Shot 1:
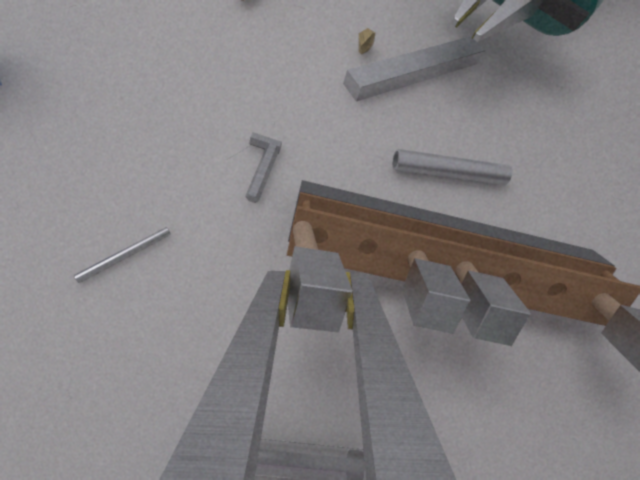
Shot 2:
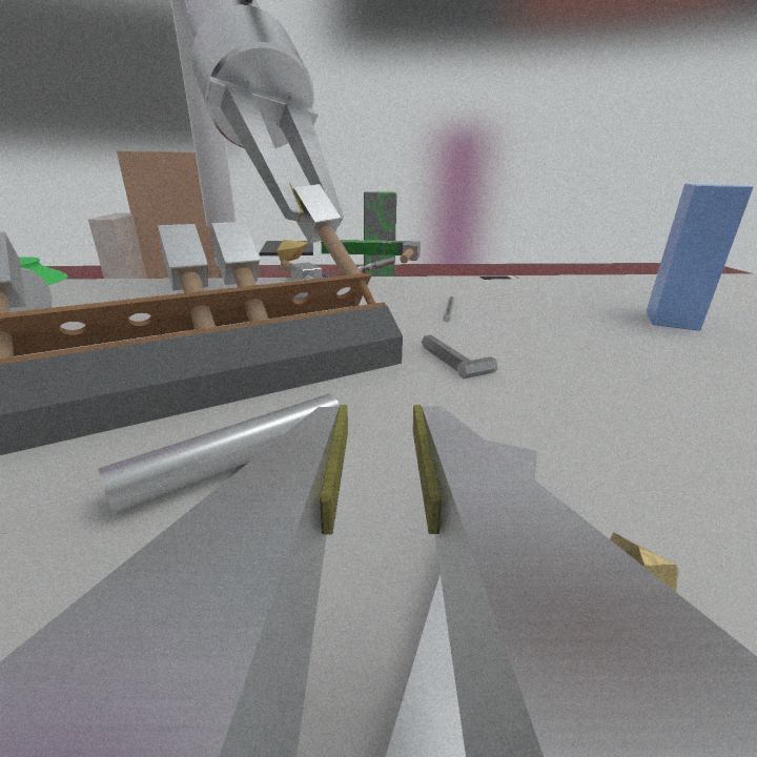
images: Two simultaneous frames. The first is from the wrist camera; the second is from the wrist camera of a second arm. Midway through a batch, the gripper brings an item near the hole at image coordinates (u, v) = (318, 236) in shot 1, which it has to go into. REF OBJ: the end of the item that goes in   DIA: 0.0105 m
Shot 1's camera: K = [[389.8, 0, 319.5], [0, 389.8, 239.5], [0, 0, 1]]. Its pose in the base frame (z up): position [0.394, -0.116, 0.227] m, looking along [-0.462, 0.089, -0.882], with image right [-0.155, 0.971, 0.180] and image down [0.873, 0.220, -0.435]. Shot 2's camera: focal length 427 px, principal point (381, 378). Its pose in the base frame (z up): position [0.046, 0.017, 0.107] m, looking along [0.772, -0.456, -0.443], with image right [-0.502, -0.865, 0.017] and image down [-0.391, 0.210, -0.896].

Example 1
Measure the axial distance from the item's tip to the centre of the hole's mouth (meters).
0.002 m
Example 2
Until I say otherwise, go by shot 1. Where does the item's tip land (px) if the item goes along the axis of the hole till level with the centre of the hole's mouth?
(302, 227)
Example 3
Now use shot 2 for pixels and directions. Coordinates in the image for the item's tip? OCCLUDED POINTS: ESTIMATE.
(356, 282)
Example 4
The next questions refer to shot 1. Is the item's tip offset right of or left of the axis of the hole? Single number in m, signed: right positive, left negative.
-0.009
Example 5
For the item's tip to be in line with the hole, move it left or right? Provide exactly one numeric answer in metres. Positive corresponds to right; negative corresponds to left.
0.009
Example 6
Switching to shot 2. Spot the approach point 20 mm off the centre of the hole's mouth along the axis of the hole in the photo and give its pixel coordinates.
(332, 265)
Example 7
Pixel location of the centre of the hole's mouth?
(342, 289)
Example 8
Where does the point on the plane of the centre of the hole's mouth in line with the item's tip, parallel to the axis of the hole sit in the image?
(357, 284)
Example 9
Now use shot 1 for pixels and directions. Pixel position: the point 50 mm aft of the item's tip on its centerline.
(313, 275)
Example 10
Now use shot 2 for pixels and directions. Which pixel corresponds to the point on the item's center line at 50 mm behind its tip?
(321, 224)
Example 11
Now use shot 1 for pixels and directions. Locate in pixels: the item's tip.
(302, 229)
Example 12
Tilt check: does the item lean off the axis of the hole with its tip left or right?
left
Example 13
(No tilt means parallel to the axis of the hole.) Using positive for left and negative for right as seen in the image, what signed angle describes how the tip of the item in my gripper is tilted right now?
8°
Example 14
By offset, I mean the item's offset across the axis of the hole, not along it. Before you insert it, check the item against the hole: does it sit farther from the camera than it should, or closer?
Closer
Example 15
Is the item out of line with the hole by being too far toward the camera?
Yes
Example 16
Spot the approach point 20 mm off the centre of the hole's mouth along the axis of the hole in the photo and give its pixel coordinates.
(317, 253)
